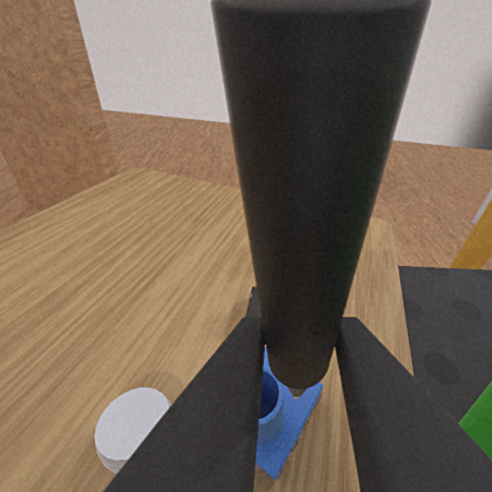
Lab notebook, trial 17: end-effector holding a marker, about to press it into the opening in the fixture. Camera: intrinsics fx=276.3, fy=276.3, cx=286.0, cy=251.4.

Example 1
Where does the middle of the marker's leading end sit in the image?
[296, 397]

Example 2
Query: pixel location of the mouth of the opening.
[256, 393]

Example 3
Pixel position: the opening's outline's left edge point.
[233, 393]

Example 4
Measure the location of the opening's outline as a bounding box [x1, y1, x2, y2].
[233, 369, 278, 419]

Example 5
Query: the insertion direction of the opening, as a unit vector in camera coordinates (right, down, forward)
[0.01, 0.67, 0.74]

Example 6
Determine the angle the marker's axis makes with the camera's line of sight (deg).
14.5°

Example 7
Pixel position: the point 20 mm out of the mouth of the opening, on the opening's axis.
[250, 374]

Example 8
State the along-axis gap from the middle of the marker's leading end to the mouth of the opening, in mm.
0.2 mm

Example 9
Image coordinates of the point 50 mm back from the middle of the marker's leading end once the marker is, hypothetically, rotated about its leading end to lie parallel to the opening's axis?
[301, 336]

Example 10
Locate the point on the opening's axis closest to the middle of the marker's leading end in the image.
[255, 393]

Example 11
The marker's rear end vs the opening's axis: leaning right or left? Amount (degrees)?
Left, 0.4°

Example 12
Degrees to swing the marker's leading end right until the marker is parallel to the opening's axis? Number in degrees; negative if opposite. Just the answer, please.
-0.4

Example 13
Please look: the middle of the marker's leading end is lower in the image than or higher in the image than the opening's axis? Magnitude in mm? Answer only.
Lower, 1.3 mm

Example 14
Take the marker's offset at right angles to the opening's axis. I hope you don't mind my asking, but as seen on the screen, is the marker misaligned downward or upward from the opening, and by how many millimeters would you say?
Downward, 1.3 mm
